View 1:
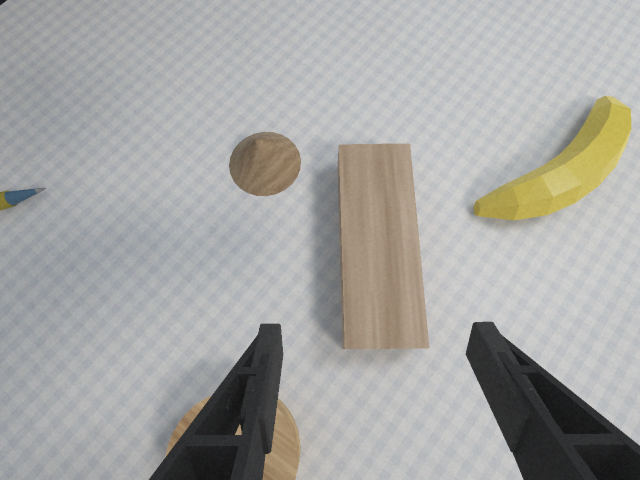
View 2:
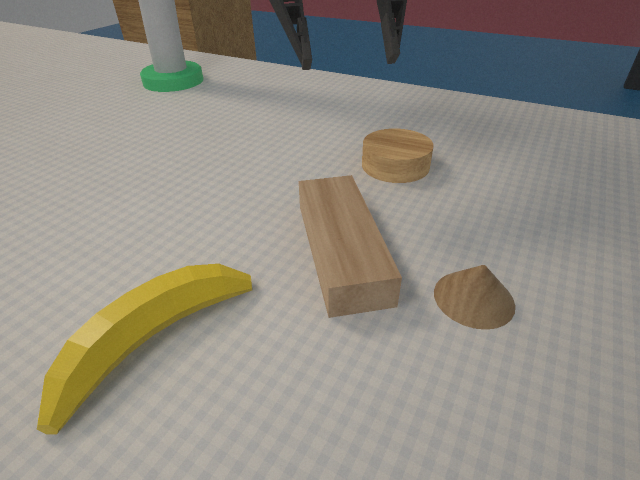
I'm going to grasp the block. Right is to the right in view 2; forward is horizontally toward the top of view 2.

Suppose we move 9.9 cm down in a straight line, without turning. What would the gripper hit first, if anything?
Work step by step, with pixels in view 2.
Path of the gripper's tip: (351, 61) to (347, 183)
Height above the table: 12.0 cm to 2.1 cm
After 9.1 cm, a finger hits the block at (313, 179).
Answer: The block
